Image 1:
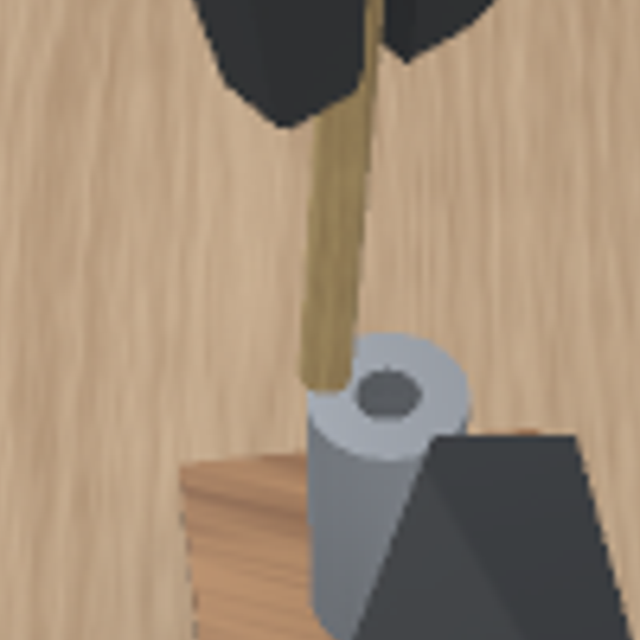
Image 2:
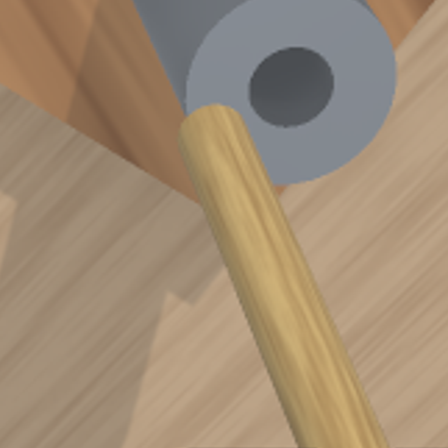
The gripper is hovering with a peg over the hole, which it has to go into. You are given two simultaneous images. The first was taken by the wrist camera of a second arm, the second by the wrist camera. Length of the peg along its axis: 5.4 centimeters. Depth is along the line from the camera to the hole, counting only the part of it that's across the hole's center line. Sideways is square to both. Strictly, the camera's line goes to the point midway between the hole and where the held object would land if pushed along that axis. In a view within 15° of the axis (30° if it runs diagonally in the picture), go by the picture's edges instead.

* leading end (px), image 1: [325, 372]
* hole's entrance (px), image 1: [388, 394]
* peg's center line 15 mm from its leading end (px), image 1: [334, 250]
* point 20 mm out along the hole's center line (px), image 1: [390, 227]
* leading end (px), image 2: [212, 136]
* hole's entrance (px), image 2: [291, 87]
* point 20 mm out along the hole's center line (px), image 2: [364, 221]
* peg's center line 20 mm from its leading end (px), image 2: [282, 303]
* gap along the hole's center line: 8 mm
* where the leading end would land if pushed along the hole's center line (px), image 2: [189, 87]
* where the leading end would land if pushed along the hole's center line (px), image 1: [325, 434]
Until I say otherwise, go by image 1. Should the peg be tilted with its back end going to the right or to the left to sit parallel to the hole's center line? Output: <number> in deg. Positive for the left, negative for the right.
3
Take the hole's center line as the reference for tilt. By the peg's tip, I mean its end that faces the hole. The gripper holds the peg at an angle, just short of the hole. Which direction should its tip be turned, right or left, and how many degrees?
Right, 3 degrees
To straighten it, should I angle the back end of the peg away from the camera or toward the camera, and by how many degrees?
Away from the camera, 2 degrees
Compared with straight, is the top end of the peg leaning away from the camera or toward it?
Toward
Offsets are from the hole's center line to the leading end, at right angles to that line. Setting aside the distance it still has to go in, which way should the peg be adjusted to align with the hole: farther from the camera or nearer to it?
Farther
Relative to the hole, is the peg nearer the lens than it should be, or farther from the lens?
Nearer
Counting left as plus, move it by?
-5 mm
